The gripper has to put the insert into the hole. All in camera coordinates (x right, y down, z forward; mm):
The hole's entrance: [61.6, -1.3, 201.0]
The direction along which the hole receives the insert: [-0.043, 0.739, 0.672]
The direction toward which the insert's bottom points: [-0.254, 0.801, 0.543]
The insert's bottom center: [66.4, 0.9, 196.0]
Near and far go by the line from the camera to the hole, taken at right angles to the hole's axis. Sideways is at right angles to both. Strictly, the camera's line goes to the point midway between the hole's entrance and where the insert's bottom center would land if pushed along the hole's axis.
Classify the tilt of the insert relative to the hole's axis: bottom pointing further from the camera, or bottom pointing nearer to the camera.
Nearer
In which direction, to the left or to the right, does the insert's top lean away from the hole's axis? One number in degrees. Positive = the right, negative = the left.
8
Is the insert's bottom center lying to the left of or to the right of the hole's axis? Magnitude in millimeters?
6.4 mm right
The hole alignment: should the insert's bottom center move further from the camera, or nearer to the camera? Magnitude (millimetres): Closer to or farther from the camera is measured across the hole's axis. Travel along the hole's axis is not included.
2.7 mm further
